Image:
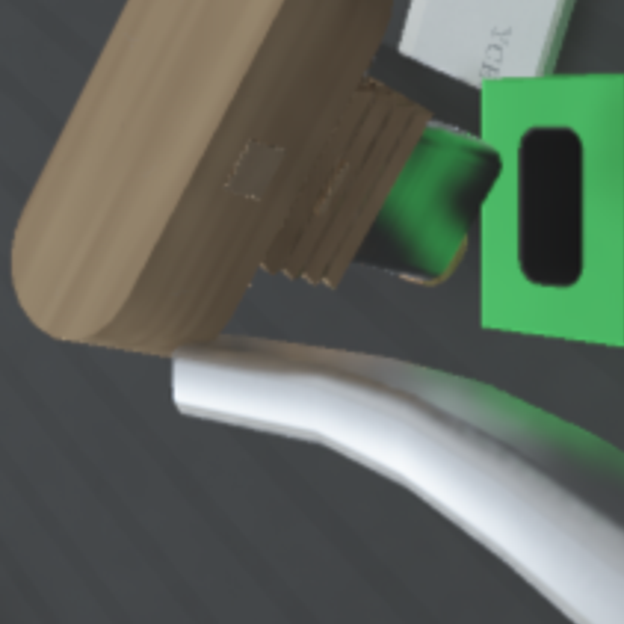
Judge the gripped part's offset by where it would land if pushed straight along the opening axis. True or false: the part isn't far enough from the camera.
False
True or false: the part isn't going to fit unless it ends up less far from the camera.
True
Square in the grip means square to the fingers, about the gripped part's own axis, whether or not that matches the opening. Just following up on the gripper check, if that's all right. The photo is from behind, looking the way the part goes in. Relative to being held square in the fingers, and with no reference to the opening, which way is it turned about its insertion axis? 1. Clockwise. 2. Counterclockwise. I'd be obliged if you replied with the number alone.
1
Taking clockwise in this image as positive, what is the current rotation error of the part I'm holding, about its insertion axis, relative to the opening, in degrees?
+25°
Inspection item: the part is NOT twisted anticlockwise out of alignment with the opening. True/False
True
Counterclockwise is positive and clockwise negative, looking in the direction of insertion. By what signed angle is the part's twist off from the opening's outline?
-25°
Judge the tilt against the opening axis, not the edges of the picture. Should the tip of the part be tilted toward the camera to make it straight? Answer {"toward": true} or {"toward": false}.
{"toward": true}
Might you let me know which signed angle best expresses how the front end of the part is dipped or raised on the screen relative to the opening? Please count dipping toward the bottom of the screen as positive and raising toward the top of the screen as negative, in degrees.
+11°
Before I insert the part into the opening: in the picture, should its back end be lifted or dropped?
Dropped
